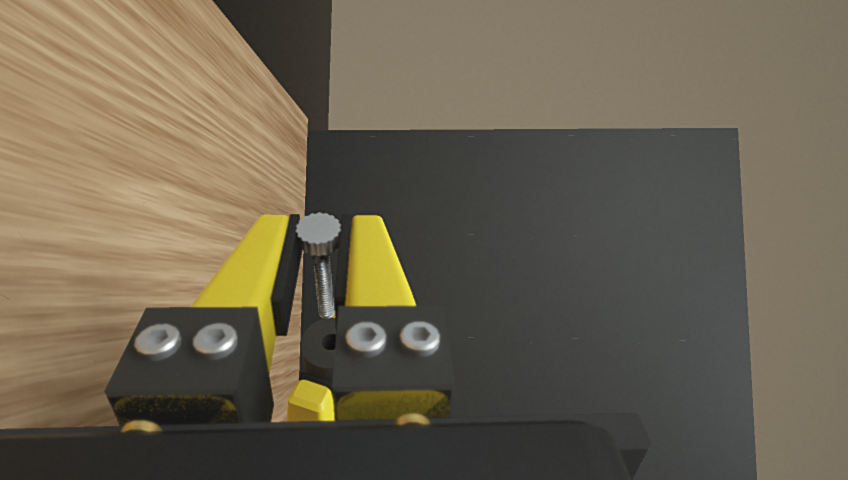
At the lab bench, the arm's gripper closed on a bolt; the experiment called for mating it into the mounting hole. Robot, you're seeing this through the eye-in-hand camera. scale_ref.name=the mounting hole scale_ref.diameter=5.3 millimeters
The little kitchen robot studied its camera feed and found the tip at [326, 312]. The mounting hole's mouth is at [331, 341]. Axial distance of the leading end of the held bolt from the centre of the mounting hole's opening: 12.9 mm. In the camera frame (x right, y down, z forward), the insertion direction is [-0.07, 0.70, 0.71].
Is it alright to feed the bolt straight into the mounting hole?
Yes. It's lined up and straight, so guide it straight in.
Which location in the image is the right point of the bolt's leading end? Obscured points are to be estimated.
[334, 312]
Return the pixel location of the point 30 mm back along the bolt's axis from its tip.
[318, 230]
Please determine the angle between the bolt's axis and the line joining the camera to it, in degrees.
37 deg
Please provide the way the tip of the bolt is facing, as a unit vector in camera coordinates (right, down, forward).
[-0.07, 0.70, 0.71]
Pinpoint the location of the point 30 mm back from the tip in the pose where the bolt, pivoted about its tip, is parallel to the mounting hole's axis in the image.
[318, 229]
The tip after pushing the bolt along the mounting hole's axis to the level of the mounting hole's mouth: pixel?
[329, 341]
